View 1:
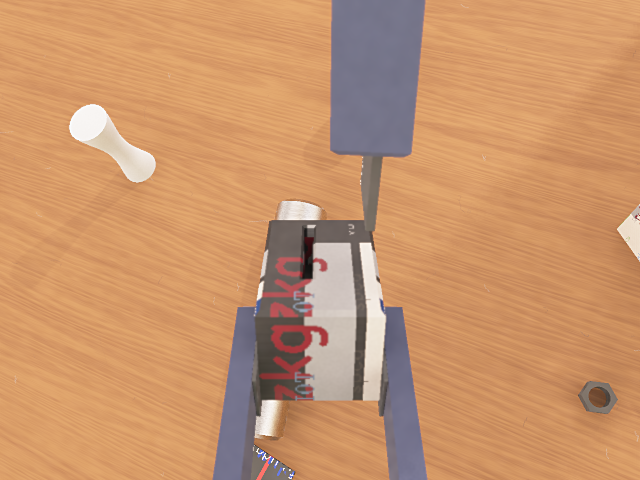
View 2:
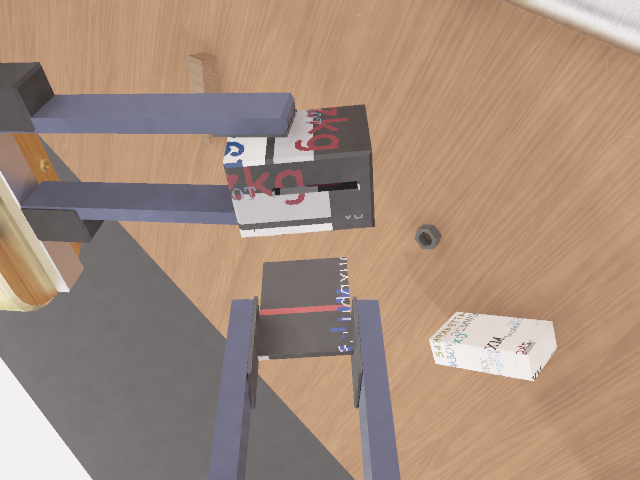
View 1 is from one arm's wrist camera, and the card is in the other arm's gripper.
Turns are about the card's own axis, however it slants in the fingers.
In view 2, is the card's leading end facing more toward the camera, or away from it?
away
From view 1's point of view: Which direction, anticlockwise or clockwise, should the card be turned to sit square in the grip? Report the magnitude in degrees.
6° clockwise
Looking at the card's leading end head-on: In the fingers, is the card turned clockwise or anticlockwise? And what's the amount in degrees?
6° clockwise
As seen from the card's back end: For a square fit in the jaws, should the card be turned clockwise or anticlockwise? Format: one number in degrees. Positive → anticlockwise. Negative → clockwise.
-6
